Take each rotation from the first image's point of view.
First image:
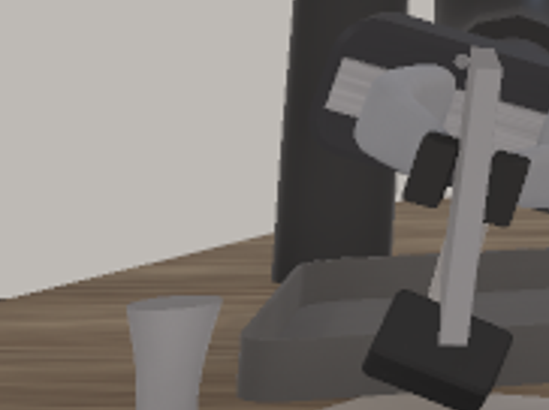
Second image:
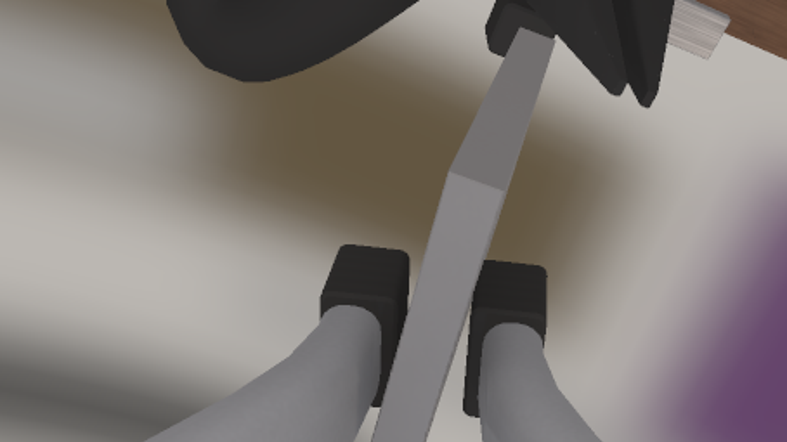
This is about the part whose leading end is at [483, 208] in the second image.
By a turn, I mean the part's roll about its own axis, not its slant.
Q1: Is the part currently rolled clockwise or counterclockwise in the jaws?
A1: counterclockwise
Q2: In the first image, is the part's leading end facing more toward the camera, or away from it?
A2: toward
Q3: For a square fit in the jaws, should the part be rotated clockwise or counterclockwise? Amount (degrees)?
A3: clockwise, 12°
